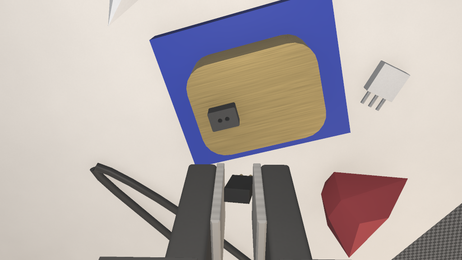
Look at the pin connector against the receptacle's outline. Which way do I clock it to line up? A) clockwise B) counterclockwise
B
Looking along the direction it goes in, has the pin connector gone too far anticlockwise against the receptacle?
No
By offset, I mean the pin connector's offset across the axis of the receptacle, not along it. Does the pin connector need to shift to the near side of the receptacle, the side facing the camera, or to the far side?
near
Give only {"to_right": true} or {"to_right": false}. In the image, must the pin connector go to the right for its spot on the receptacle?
{"to_right": false}
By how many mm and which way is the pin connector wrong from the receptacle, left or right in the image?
10.2 mm right
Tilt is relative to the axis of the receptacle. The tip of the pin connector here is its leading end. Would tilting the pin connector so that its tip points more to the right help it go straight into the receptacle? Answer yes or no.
no
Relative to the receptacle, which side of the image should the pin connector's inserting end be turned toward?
Left
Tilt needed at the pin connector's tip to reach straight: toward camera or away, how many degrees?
Toward, 16.1°
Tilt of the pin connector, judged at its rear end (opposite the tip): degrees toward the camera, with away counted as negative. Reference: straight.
16.1°
